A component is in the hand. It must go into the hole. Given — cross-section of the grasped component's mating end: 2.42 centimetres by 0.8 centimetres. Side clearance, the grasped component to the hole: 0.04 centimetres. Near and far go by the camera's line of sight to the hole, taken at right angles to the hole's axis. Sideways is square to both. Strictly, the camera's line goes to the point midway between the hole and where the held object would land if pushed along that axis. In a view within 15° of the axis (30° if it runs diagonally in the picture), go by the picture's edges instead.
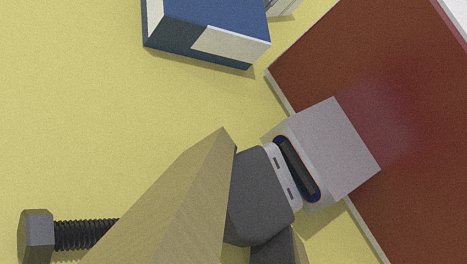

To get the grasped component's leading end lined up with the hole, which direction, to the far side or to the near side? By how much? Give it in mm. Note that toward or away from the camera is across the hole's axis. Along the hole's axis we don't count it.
near side, 3.6 mm

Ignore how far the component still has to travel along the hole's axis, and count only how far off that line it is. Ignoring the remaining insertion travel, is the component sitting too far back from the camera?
Yes.

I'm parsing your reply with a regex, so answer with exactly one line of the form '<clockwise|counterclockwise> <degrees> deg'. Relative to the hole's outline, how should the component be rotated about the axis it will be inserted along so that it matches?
counterclockwise 10.8 deg

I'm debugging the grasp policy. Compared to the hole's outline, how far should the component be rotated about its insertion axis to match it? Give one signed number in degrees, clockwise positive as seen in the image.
-10.8°

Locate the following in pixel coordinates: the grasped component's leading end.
x=282, y=176

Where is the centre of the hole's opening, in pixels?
x=295, y=168

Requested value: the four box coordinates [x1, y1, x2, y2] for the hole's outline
[272, 134, 321, 202]

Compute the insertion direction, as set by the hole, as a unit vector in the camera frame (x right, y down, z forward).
[0.69, -0.31, 0.66]

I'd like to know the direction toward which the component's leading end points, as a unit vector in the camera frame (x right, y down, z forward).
[0.69, -0.31, 0.66]

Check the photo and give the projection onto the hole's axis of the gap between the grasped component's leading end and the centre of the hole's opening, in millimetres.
3.3 mm

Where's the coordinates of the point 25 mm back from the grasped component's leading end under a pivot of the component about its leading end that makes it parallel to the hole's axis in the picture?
x=229, y=207

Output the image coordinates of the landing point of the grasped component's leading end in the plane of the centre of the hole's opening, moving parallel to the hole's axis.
x=288, y=172

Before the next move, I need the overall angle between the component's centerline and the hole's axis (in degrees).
0.0°
